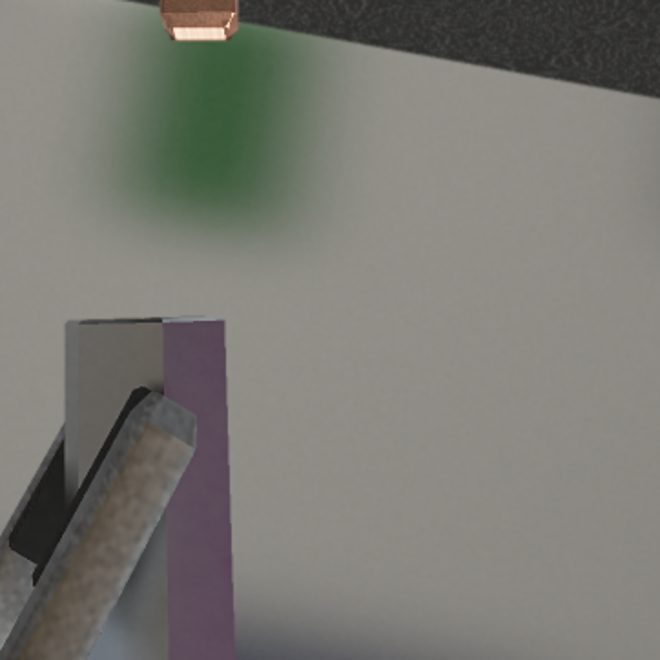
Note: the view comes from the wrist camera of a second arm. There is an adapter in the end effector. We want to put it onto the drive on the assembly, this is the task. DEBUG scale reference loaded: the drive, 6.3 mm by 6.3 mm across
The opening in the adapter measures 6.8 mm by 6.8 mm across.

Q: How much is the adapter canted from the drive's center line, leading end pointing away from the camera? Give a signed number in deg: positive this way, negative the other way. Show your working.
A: If it were straight, the adapter would be seen about 90° from end-on
It's seen about 90° from end-on
Its rear end leans 90 - 90 = 0°
So: 0
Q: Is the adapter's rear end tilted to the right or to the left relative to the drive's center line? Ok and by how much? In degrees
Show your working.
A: Leading end at (143, 318)
20 mm back along its center line: (147, 592)
If it were straight, that would be at (137, 593)
The difference has a component of 9.9 px to the right
At about 13.28 px/mm, that's 9.9 / 13.28 = 0.7 mm
Its rear end leans asin(0.7 / 20) = 2° that way, so its leading end points to the left
So: Right, 2°
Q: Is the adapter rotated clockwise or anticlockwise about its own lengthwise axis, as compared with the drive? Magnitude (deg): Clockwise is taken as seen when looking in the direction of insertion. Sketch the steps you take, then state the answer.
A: Across its leading end, its midline runs from (71, 320) to (213, 316)
Matched to the drive, that would run from (71, 320) to (215, 316)
So it's rolled about 18° clockwise
So: Clockwise, 18°
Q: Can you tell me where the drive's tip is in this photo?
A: (199, 33)
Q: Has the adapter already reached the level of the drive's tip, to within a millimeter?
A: No
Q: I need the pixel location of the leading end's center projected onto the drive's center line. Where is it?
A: (196, 318)
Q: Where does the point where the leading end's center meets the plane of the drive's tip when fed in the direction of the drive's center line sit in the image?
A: (149, 33)
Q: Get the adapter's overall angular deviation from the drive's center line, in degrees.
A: 2°
